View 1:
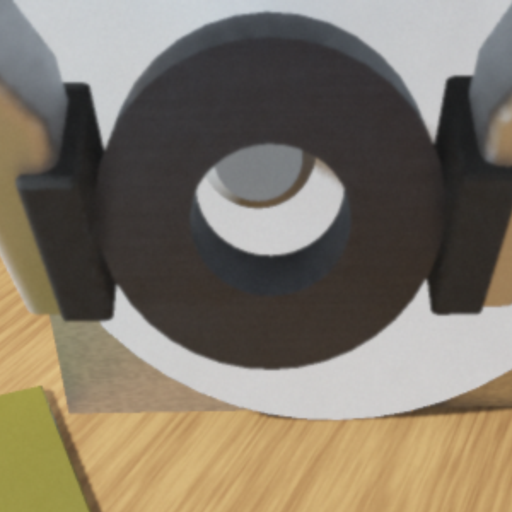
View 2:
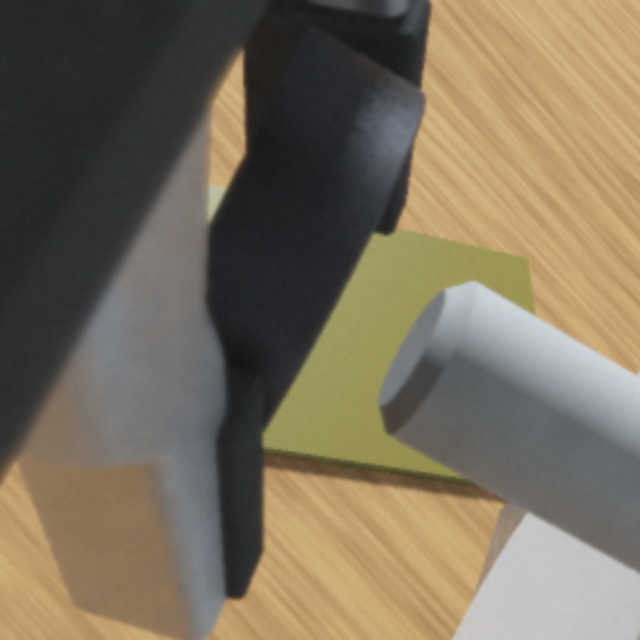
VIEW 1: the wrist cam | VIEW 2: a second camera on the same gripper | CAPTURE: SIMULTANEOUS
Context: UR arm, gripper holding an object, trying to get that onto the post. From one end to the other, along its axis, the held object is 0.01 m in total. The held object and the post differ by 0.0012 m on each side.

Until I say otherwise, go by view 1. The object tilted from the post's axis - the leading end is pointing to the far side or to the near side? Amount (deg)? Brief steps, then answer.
If it were straight, the object would be seen about 22° from end-on
It's seen about 22° from end-on
Its rear end leans 22 - 22 = 0°
Final answer: 0 deg

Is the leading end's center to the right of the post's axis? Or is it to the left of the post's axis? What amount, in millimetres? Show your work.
Leading end at (270, 186), post at (257, 157)
Gap along the axis ≈ 9.6 mm
Pushed straight on, it lands at (269, 157)
Its miss has a component of 11.9 px right
Scale that way ≈ 7.94 px/mm
Offset = 11.9 / 7.94 = 1.5 mm
Final answer: right, 1.5 mm

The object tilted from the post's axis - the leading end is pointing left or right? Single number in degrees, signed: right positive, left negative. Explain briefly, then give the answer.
Leading end at (270, 186)
10 mm back along its center line: (270, 222)
If it were straight, that would be at (270, 222)
The difference has a component of 0.1 px left
At about 9.2 px/mm, that's 0.1 / 9.2 = 0.0 mm
Its rear end leans asin(0.0 / 10) = 0° that way
Final answer: 0
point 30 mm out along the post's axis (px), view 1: (256, 266)
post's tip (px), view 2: (411, 348)
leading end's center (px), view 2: (310, 306)
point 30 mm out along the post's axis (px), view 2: (102, 173)
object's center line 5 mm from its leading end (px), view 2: (259, 277)
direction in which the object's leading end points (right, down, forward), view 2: [0.88, 0.44, 0.17]
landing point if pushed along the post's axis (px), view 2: (406, 360)
